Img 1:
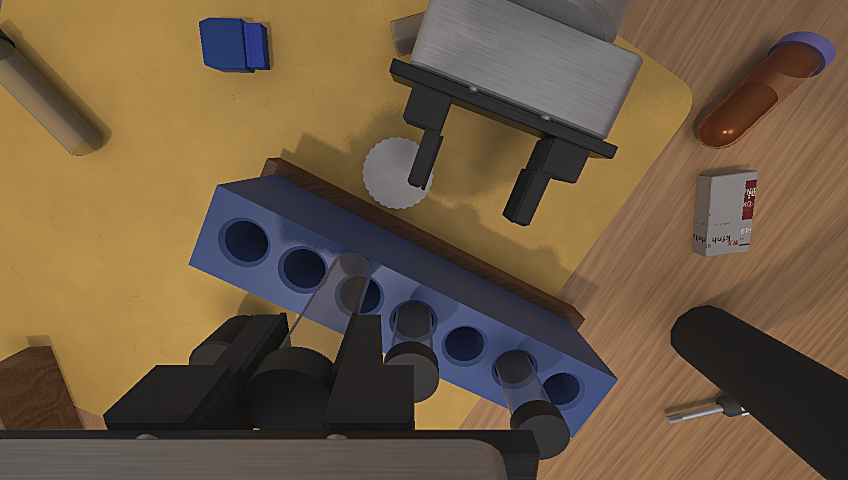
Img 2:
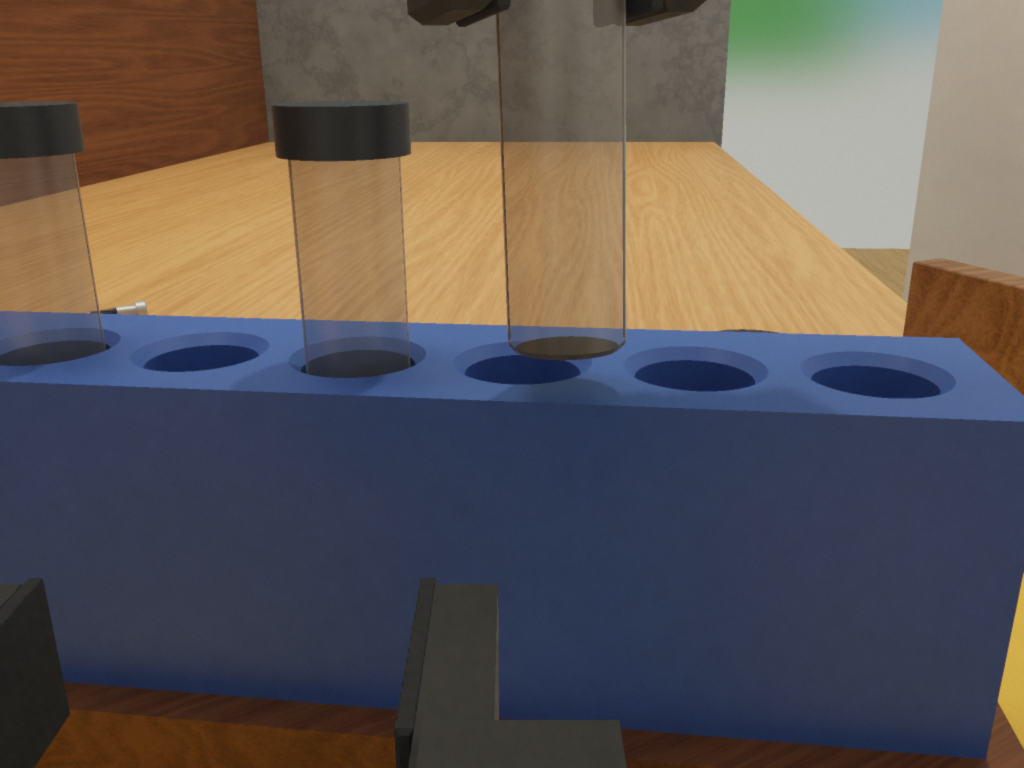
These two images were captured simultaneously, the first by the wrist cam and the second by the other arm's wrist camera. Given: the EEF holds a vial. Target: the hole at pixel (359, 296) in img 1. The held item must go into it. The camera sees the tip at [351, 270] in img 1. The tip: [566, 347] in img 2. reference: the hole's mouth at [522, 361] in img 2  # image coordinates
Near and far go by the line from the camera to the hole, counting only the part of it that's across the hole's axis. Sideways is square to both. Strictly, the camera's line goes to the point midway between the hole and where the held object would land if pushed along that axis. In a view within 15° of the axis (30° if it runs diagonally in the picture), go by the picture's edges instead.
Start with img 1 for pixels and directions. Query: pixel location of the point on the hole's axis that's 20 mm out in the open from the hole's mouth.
[351, 316]
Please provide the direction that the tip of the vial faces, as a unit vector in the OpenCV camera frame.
[0.00, -0.34, 0.94]
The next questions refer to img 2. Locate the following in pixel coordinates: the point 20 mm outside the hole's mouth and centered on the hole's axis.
[521, 247]
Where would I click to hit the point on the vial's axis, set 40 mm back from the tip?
[561, 77]
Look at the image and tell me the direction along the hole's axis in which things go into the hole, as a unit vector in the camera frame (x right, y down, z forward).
[0.01, 0.94, 0.33]
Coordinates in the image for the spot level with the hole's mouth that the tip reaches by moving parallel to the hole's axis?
[566, 390]
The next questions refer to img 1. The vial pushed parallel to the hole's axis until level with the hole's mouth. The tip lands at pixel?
[355, 264]
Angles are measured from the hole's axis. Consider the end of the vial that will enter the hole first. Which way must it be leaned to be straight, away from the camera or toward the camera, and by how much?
Away from the camera, 4°
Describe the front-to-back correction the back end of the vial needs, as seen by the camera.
Leaning toward the camera
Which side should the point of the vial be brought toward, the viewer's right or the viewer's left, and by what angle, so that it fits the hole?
The viewer's right, 2°
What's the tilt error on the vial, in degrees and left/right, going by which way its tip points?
2° left
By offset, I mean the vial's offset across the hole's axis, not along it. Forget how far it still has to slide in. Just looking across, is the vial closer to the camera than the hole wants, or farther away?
closer
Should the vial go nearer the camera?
No
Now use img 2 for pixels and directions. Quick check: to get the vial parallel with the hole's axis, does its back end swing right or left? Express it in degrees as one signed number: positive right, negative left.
2
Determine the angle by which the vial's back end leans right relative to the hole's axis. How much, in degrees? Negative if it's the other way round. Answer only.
-2
